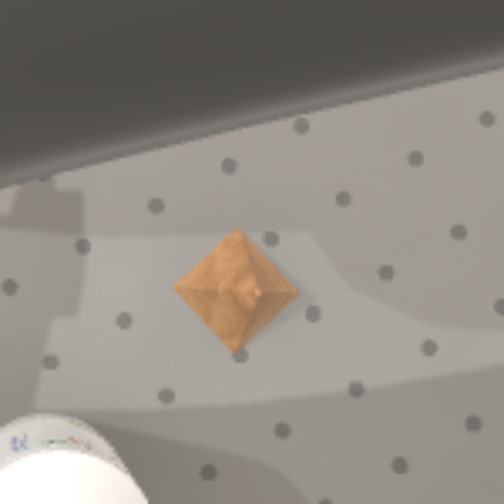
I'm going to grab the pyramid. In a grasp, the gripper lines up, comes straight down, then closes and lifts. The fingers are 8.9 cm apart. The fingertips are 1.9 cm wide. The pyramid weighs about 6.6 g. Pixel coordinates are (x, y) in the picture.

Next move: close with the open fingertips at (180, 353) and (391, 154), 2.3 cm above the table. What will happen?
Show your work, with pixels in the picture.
Way in: clear.
The fingers overlap it by 1.4 cm from their tips.
Width at the pads: 1.0 cm
Once gripped, the pads press on it about 20° from head-on.
Weight: about 6.6 g
Center of mass: (241, 290), 0.0 cm horizontally from the middle of where it's gripped
The pads can hold that.
Answer: It's held firmly, and lifts cleanly.
